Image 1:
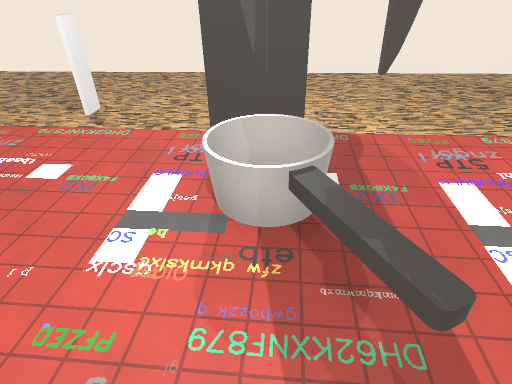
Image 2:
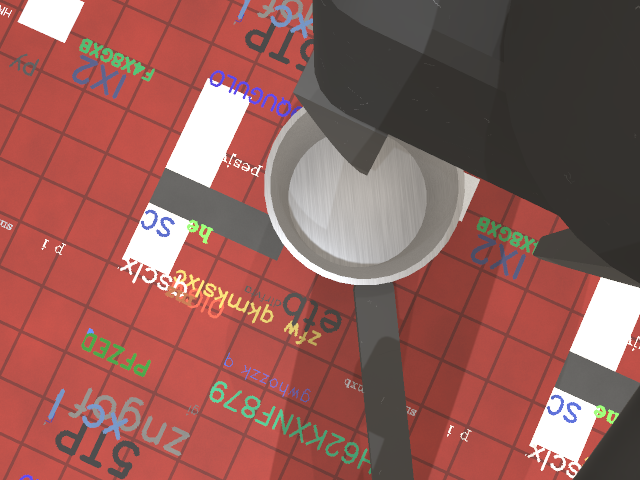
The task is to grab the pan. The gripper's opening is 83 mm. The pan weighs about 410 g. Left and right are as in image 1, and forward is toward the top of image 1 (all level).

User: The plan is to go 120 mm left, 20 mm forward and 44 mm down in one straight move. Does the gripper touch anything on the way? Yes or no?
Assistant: No
